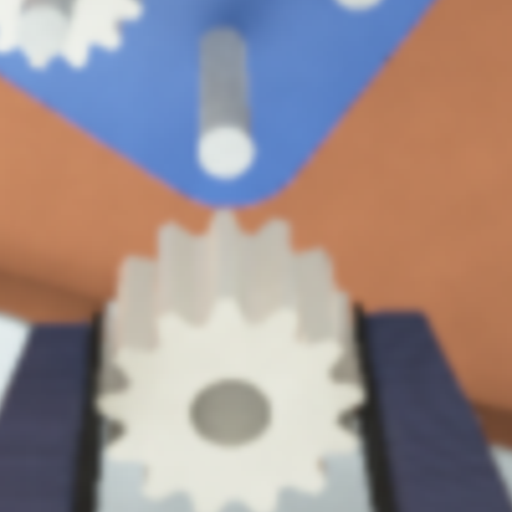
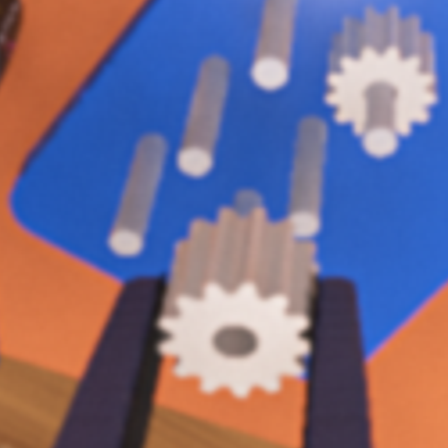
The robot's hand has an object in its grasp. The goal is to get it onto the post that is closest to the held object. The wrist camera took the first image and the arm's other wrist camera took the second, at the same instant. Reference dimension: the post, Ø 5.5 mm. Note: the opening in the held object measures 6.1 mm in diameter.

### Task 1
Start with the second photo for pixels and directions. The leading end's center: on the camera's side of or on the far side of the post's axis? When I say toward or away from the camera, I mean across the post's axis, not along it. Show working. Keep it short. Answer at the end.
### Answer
The second photo: leading end at x=247, y=262, post at x=269, y=73
The first photo: leading end at x=227, y=317, post at x=225, y=152
Let g be the gap along the axis, d the offset away from the second photo's camera, and s the offset to the right in the second photo
s ≈ 1.0 mm
In the second photo it looks 26.0 mm out along the axis: 0.54 g + 0.84 d = 26.0
In the first photo it looks 13.6 mm out along the axis: 0.41 g - 0.9 d - 0.17 s = 13.6
Solving: g = 42.1 mm, d = 3.9 mm
So: far side
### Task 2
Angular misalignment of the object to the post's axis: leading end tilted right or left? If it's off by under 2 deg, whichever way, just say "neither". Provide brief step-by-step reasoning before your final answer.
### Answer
Leading end at x=247, y=262
10 mm back along its center line: x=239, y=313
If it were straight, that would be at x=239, y=313
The difference has a component of 0.0 px right
At about 7.72 px/mm, that's 0.0 / 7.72 = 0.0 mm
Its rear end leans asin(0.0 / 10) = 0° that way
So: neither
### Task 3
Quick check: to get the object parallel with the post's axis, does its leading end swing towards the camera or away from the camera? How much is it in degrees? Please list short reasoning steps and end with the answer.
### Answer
If it were straight, the object would be seen about 41° from end-on
It's seen about 41° from end-on
Its rear end leans 41 - 41 = 0°
So: 0 deg
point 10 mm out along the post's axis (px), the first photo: x=227, y=193
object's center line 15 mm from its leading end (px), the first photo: x=230, y=412
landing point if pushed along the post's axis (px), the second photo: x=273, y=93
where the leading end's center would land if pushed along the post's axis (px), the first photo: x=221, y=118
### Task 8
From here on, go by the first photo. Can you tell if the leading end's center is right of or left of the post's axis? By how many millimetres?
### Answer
left, 0.3 mm
